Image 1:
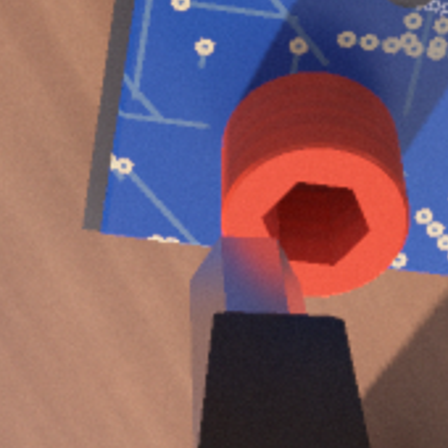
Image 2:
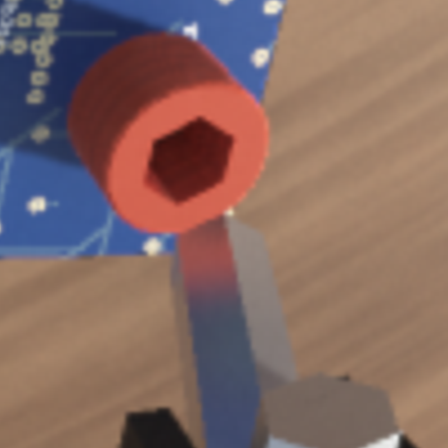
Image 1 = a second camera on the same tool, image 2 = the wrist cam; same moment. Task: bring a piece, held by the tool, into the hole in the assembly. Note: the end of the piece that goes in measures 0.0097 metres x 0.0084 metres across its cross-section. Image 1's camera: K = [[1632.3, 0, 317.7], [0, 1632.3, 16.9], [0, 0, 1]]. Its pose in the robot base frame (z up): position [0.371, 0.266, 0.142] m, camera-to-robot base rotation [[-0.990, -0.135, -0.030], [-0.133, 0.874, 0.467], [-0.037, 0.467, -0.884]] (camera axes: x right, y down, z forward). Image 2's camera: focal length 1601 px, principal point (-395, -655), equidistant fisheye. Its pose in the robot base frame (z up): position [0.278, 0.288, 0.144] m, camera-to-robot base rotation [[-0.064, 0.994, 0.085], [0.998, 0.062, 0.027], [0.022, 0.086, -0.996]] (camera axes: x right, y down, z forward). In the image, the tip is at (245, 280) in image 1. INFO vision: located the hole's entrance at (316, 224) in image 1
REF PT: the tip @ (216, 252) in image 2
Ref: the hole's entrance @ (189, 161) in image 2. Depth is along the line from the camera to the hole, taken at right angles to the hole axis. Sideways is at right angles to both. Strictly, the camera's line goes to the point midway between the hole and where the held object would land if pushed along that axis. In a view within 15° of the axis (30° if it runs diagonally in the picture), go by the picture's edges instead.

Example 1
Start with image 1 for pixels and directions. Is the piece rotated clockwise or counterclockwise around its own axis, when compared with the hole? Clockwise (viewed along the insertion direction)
counterclockwise
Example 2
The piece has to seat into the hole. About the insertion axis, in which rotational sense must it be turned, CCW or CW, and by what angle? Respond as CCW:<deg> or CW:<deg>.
CW:5
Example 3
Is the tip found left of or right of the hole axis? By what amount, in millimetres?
left, 6.5 mm
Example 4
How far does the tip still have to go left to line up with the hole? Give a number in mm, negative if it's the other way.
-6.5
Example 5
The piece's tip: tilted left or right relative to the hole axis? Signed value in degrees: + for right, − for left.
-3
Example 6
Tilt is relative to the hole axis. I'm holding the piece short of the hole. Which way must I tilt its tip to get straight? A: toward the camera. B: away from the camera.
A
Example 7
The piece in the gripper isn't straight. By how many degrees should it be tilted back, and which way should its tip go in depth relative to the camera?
16°, tip toward the camera
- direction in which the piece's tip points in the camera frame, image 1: [-0.09, -0.22, 0.97]
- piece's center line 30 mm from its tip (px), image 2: (248, 436)
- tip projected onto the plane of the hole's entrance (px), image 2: (188, 215)
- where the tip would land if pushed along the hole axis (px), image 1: (244, 229)
